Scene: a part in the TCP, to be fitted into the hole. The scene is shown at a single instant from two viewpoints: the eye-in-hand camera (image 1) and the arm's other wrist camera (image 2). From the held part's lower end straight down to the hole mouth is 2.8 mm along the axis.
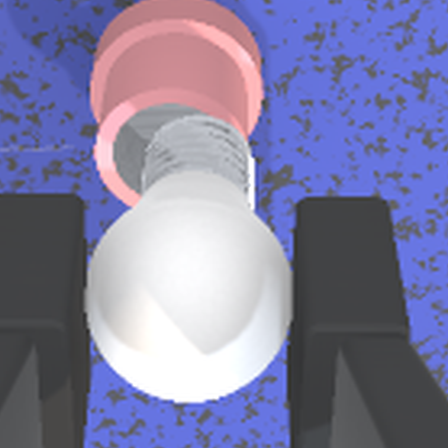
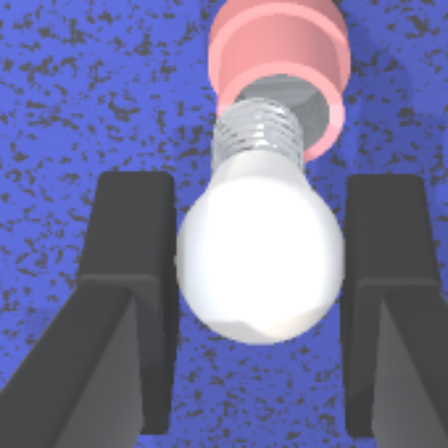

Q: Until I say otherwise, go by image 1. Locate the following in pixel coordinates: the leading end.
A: (199, 159)
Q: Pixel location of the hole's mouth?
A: (171, 154)
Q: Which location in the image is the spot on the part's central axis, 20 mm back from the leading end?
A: (192, 249)
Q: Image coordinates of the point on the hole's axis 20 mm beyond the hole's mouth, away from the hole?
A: (165, 246)
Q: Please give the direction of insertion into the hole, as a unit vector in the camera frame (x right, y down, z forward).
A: [0.04, -0.53, 0.85]
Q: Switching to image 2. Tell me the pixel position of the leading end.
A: (257, 132)
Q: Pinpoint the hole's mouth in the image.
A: (280, 116)
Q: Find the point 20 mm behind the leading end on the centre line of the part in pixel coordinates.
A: (259, 215)
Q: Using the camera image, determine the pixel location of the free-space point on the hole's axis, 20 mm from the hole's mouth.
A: (282, 194)
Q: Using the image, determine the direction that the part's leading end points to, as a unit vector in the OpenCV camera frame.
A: [-0.01, -0.59, 0.81]
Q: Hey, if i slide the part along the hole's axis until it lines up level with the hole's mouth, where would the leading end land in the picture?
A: (257, 122)
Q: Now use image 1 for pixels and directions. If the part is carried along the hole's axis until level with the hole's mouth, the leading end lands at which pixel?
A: (199, 147)
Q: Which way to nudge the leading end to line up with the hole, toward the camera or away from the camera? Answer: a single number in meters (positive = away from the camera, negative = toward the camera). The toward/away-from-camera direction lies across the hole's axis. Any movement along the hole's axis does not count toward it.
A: 0.001
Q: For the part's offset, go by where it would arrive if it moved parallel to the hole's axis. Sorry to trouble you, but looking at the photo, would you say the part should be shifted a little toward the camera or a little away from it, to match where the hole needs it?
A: away
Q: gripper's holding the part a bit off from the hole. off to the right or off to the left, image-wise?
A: to the right
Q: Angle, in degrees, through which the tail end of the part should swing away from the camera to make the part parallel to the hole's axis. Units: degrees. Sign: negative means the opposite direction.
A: 1
